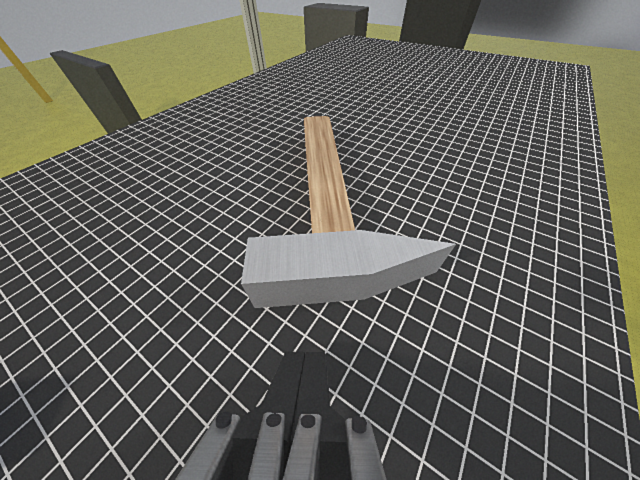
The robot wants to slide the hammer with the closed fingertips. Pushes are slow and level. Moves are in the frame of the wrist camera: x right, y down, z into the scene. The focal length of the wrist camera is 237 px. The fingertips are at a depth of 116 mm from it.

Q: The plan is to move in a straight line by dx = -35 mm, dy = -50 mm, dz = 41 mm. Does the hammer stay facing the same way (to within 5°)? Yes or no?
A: No

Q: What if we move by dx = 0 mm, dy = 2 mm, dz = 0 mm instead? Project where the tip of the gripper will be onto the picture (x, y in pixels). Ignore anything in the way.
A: (304, 374)

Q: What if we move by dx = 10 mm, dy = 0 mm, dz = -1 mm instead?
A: (325, 372)

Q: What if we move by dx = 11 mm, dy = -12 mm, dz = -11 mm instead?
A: (328, 358)

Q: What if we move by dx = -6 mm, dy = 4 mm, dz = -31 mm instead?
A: (283, 429)

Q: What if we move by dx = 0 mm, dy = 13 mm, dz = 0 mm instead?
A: (304, 396)

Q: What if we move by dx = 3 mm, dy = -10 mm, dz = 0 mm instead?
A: (310, 350)

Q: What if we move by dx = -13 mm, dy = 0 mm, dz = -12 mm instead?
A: (274, 385)
